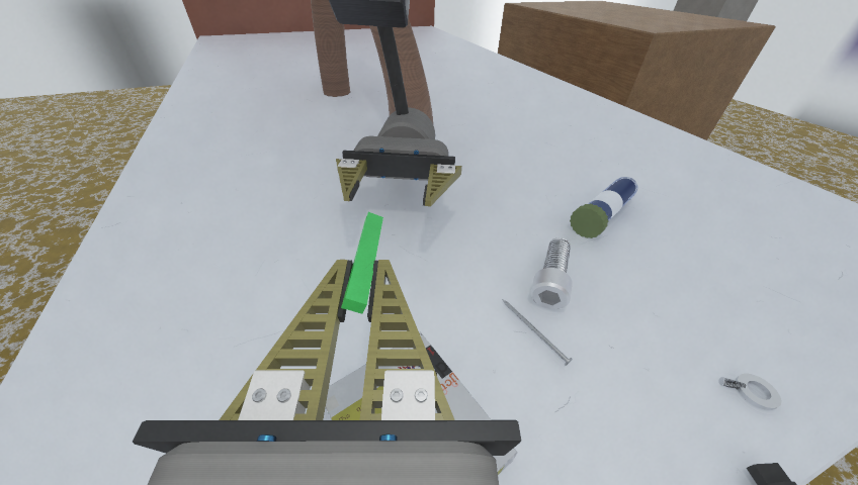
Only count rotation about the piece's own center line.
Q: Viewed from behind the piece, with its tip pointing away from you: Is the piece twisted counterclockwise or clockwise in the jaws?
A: Clockwise
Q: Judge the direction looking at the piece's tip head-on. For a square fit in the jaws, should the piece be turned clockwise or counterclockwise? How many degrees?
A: Clockwise, 23.4°
